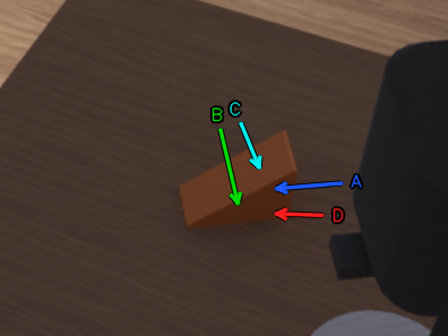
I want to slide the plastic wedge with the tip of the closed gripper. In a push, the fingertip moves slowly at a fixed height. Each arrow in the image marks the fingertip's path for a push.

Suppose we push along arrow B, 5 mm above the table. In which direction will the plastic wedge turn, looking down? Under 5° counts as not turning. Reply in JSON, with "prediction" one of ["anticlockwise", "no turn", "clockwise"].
{"prediction": "anticlockwise"}
